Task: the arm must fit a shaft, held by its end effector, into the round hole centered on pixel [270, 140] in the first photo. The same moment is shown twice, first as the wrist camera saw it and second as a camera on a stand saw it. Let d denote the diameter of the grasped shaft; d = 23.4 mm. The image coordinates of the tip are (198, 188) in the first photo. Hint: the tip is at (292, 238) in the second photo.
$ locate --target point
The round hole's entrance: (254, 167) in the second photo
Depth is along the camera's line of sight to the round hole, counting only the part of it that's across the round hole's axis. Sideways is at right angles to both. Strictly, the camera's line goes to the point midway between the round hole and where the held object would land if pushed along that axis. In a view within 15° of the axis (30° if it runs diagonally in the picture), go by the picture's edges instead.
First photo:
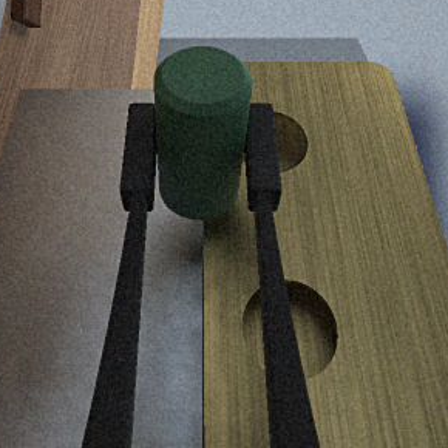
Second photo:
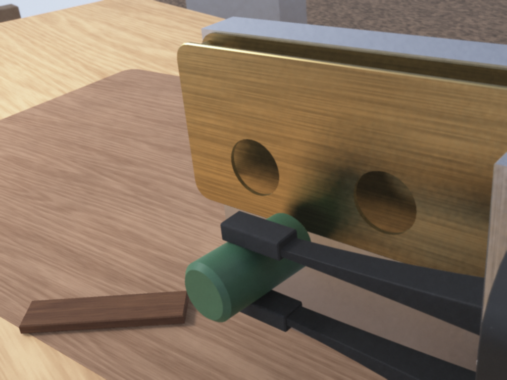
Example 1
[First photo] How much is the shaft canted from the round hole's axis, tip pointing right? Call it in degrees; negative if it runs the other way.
-1
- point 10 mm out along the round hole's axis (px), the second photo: (238, 178)
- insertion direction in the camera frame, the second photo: [0.63, -0.41, 0.66]
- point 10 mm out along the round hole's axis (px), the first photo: (273, 122)
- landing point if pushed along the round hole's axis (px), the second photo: (300, 232)
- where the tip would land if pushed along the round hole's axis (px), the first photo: (198, 197)
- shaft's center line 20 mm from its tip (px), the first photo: (200, 145)
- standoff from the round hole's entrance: 5.3 mm
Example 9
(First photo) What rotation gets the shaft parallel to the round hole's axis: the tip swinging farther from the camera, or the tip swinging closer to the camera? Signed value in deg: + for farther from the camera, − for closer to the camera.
5
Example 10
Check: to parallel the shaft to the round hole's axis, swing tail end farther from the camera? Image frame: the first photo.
no
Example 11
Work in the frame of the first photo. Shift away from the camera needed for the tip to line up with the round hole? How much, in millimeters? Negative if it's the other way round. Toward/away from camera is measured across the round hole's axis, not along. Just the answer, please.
23.4
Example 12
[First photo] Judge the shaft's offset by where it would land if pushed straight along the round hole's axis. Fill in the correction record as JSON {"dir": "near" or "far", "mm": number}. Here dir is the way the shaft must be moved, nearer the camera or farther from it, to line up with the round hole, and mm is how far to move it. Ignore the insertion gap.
{"dir": "far", "mm": 23.4}
